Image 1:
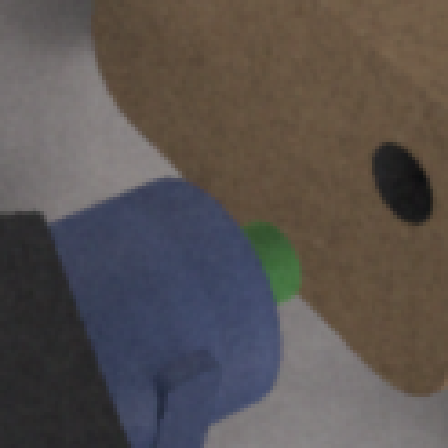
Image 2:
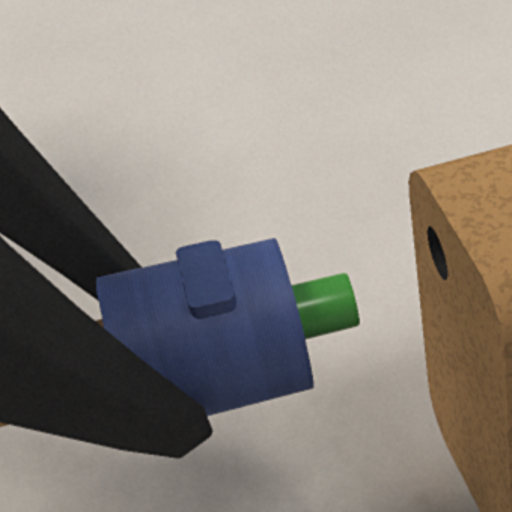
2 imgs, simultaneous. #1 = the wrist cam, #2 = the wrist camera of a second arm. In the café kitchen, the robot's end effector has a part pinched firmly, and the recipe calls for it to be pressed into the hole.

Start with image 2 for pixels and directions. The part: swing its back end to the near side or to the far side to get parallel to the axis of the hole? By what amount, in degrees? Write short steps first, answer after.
If it were straight, the part would be seen about 81° from end-on
It's seen about 84° from end-on
Its back end leans 84 - 81 = 3° to the far side, so its tip points to the near side
Answer: Near side, 3 degrees
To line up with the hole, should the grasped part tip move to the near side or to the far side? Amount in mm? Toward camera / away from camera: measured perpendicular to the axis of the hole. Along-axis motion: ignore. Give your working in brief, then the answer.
Image 2: tip at (352, 299), hole at (437, 253)
Image 1: tip at (273, 259), hole at (402, 183)
Let g be the gap along the axis, d the offset away from image 2's camera, and s the offset downward in image 2
s ≈ 2.6 mm
In image 2 it looks 12.1 mm out along the axis: 0.97 g + 0.22 d = 12.1
In image 1 it looks 0.8 mm across the axis (down is positive): -0.97 d - 0.24 s = 0.8
Solving: g = 12.8 mm, d = -1.5 mm
Answer: Far side, 1.5 mm
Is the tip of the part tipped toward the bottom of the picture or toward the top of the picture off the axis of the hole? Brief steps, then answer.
Tip at (352, 299)
20 mm back along its center line: (194, 337)
If it were straight, that would be at (197, 345)
The difference has a component of 8.6 px toward the top of the picture
At about 8.03 px/mm, that's 8.6 / 8.03 = 1.1 mm
Its back end leans asin(1.1 / 20) = 3° that way, so its tip points toward the bottom of the picture
Answer: Down
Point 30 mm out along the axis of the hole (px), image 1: (112, 331)
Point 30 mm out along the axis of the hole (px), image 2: (212, 319)
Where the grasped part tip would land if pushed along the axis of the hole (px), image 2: (445, 271)
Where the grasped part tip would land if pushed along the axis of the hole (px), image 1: (389, 200)
